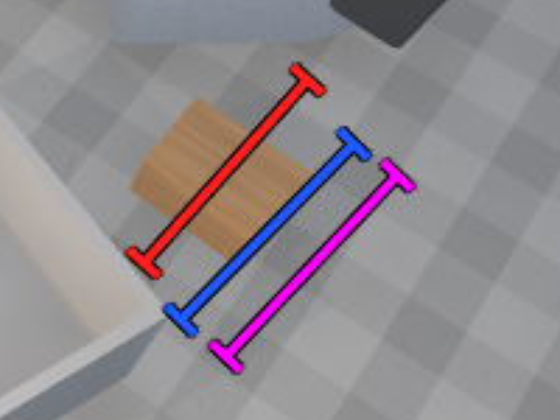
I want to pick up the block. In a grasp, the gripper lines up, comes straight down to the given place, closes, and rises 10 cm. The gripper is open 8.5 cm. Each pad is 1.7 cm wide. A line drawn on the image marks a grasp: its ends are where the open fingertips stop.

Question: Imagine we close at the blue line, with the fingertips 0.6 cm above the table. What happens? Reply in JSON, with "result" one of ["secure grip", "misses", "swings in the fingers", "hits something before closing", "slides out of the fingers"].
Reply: {"result": "secure grip"}
